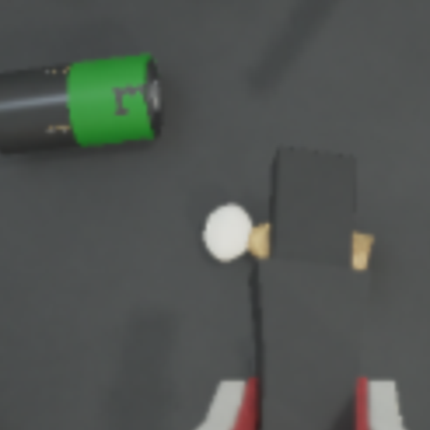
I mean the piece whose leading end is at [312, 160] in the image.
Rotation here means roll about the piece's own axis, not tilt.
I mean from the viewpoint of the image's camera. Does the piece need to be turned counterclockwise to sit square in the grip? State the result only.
Yes

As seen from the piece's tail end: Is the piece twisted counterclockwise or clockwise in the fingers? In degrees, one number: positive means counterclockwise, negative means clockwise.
-14.7

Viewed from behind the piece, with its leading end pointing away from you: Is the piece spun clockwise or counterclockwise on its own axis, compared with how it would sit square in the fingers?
Clockwise
